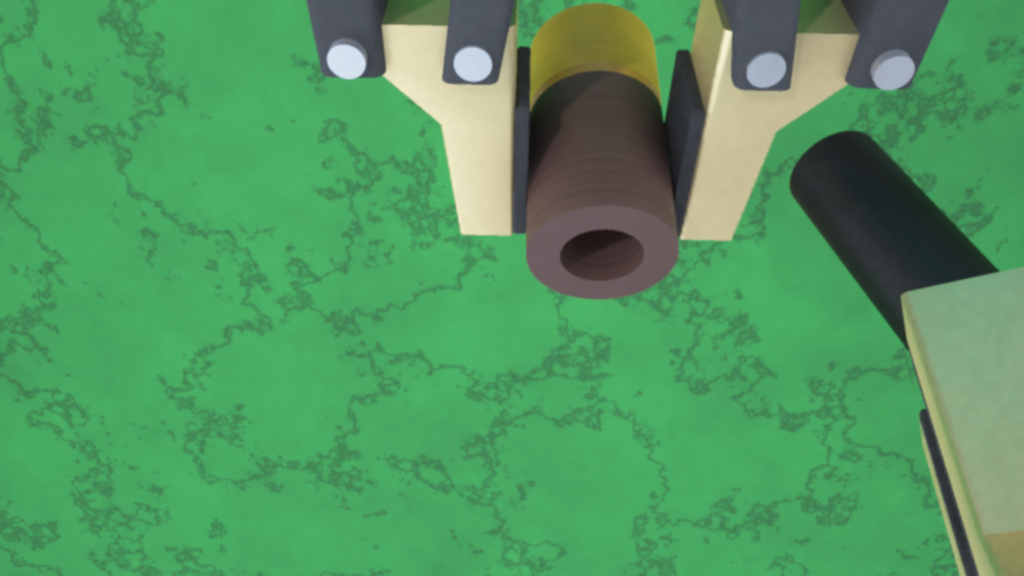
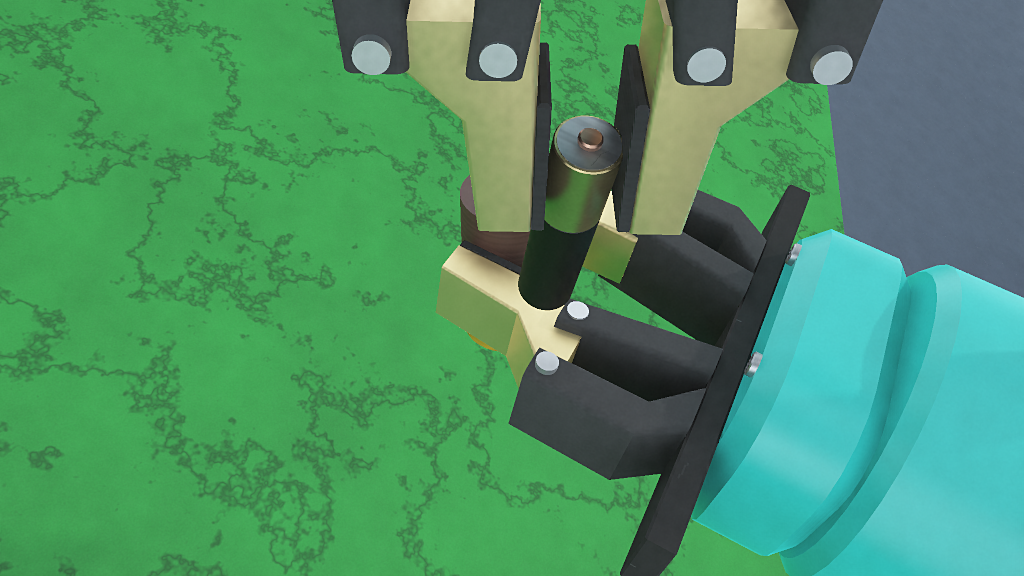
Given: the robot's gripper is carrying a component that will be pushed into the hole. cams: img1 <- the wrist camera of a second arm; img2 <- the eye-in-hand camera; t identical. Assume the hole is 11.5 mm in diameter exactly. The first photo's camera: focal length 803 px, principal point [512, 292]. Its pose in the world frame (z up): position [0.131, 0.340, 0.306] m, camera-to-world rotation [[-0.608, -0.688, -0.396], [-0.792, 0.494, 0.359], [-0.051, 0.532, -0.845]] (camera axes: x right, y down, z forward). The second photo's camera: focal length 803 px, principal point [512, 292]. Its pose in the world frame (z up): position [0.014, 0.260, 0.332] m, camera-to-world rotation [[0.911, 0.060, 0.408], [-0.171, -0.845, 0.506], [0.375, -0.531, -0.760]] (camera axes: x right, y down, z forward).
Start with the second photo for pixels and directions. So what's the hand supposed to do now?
Swing the component's back end 6° to the left and 16° away from the viewer, pivoting on its tip. Shift the component 8.5 mm to the left and 30.4 mm away from the viewer. Then push it straight in.
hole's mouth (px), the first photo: [601, 256]
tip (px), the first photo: [831, 168]
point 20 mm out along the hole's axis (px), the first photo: [608, 384]
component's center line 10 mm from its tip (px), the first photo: [876, 221]
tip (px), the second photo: [545, 286]
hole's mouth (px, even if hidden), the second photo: [507, 192]
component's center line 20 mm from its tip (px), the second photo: [562, 231]
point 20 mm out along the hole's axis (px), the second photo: [509, 114]
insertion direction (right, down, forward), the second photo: [-0.02, 0.69, 0.72]
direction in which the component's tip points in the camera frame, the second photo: [-0.11, 0.46, 0.88]
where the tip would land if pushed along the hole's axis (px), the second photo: [544, 294]
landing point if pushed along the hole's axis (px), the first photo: [828, 154]
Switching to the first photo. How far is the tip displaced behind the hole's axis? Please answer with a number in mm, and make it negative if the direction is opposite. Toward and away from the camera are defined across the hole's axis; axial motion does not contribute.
-12.2
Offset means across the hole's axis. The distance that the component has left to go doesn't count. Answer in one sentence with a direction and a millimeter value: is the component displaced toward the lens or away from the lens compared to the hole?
It is displaced 12.2 mm toward the lens.
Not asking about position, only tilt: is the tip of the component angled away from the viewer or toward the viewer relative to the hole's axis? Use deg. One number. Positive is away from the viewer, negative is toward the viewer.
8
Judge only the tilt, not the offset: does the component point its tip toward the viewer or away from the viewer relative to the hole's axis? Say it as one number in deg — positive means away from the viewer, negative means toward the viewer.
8
